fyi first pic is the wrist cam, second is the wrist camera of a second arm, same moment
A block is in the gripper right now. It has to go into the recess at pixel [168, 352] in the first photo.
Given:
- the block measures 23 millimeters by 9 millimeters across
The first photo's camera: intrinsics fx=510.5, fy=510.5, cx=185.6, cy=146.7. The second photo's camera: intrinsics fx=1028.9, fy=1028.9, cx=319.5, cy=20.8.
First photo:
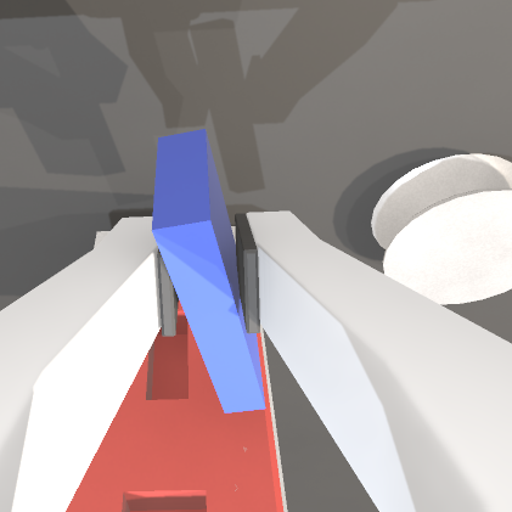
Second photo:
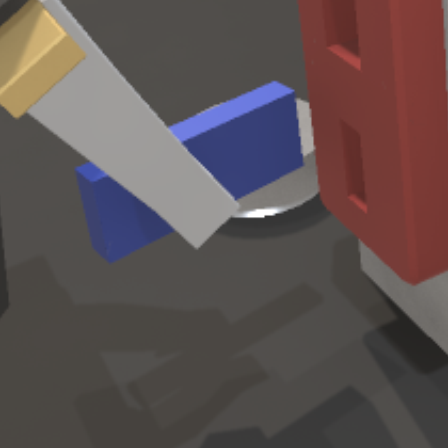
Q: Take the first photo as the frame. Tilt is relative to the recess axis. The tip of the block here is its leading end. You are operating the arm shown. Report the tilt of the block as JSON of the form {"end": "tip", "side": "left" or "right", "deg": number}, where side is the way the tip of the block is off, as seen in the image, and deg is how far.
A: {"end": "tip", "side": "right", "deg": 10}

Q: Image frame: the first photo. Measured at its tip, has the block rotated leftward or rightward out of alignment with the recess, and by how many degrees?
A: Rightward, 10°

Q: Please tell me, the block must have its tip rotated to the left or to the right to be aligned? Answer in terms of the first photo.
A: To the left.

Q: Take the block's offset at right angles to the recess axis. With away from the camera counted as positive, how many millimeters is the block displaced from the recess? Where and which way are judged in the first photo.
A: -8.6 mm

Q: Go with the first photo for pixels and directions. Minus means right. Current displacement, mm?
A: -17.6 mm
